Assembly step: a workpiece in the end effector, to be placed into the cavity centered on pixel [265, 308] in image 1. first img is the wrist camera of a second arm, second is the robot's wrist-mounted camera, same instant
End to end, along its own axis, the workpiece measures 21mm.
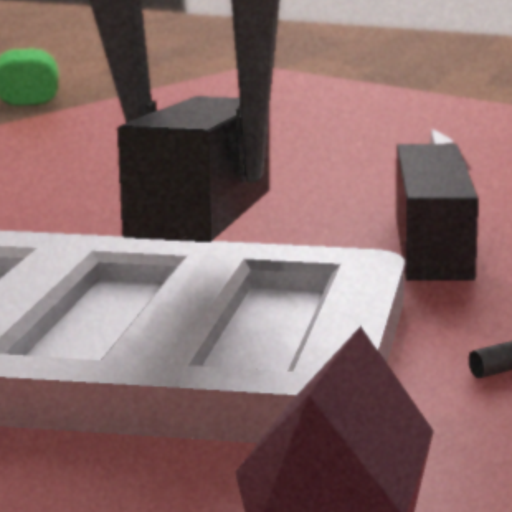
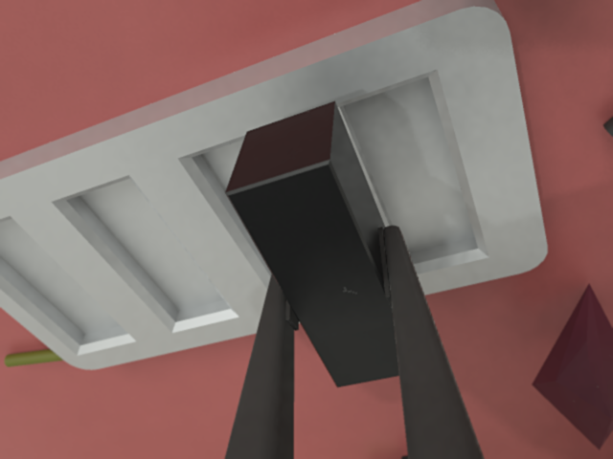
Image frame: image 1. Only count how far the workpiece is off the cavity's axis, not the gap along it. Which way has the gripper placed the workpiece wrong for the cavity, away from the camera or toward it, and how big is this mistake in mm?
Away from the camera, 14.6 mm.
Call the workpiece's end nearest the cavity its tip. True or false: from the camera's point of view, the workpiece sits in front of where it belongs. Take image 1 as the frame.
False
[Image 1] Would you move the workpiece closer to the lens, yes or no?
Yes
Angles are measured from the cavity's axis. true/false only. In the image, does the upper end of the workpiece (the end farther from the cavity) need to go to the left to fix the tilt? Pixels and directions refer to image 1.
true
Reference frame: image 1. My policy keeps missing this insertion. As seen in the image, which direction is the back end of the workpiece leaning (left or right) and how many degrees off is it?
Right, 2 degrees
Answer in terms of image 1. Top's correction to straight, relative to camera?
6° toward the camera.
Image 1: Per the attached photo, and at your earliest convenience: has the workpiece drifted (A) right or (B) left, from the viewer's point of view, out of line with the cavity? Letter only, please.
B
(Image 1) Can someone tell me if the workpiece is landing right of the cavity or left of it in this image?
It's landing left of it.
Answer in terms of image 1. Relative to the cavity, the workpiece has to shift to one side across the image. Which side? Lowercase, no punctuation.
right
